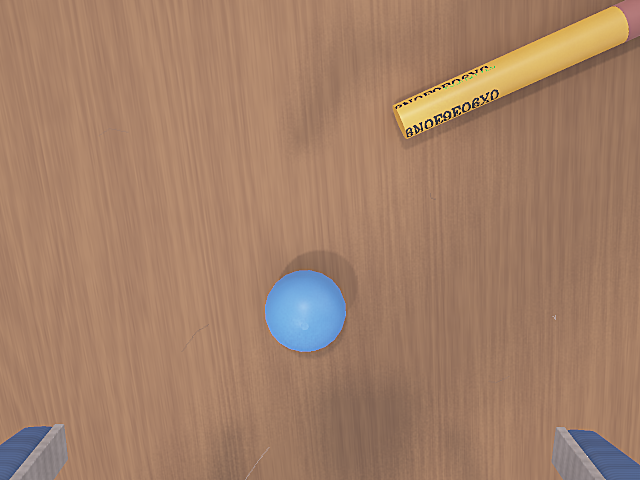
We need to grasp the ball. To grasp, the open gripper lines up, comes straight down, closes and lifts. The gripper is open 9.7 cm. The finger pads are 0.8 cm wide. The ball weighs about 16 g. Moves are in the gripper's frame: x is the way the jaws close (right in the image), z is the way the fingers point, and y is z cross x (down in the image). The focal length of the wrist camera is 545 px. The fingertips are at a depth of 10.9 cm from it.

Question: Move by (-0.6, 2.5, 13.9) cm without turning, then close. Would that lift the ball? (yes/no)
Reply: yes

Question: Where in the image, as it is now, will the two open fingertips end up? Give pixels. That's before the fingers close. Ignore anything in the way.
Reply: (193, 308) and (405, 310)

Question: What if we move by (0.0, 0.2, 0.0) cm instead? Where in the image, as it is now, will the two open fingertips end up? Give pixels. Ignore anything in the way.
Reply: (67, 447) and (551, 450)

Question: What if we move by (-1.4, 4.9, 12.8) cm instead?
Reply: (171, 367) and (388, 369)
